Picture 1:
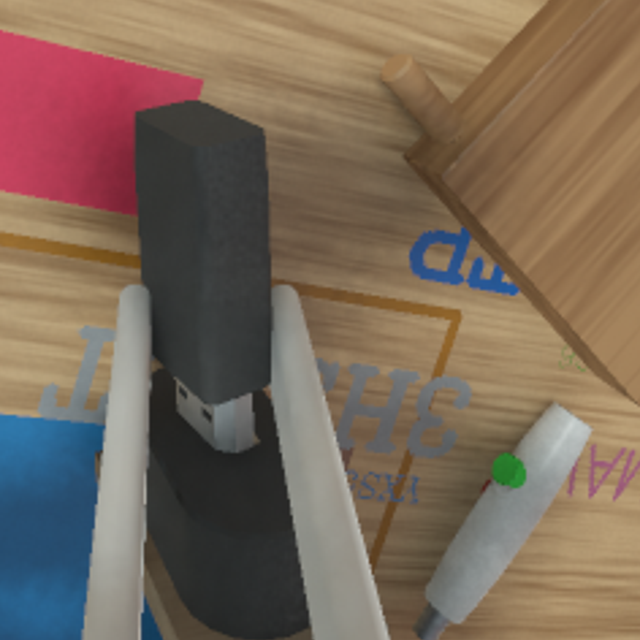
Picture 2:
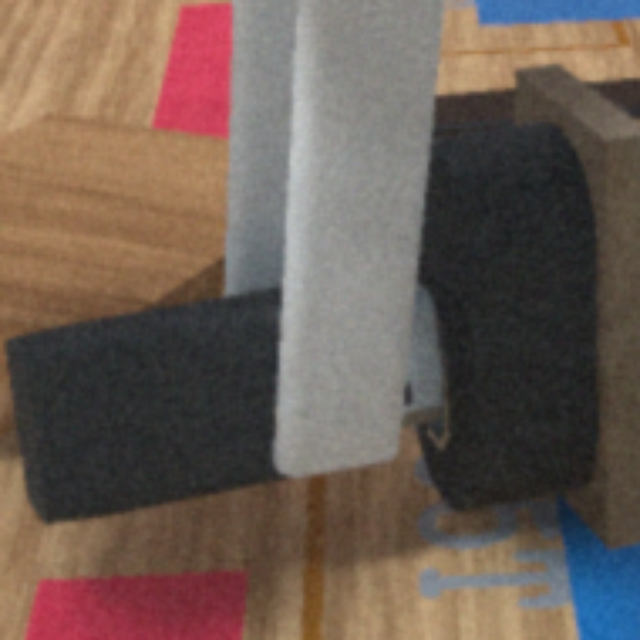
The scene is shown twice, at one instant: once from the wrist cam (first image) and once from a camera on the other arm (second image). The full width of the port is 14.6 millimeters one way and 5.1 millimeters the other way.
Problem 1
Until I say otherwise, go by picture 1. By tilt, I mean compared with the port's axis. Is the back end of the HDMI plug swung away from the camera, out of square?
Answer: No
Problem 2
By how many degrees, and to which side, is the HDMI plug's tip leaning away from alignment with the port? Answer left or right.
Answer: 2 degrees, right
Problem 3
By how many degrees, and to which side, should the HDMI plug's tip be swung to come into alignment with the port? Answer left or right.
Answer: 2 degrees, left
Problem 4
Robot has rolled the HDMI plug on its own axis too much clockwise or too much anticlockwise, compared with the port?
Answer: anticlockwise
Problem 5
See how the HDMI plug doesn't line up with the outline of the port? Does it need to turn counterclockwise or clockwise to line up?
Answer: clockwise
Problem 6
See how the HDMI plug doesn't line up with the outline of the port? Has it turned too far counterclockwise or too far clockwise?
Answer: counterclockwise
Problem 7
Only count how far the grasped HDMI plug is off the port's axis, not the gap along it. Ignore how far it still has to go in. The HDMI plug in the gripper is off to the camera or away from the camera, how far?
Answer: To the camera, 4 mm.
